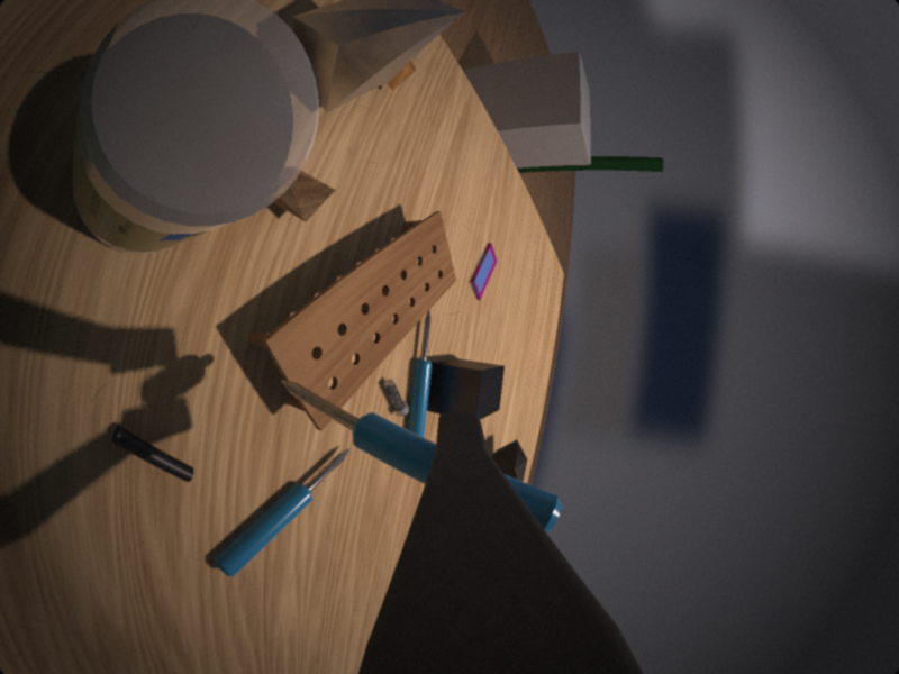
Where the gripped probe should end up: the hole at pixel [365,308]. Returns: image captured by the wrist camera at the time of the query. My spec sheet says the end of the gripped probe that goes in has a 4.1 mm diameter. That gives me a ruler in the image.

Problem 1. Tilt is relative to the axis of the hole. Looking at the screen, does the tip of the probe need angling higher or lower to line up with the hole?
Lower

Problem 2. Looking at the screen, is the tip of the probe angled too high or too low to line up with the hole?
Too high

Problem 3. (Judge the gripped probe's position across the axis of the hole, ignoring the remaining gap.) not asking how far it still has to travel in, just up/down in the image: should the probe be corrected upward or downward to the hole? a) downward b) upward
b

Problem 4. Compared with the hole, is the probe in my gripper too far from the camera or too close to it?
It's too close to the camera.

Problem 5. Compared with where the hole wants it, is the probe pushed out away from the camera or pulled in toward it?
Pulled in

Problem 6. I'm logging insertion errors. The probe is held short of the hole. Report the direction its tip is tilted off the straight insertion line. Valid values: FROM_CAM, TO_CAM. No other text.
TO_CAM
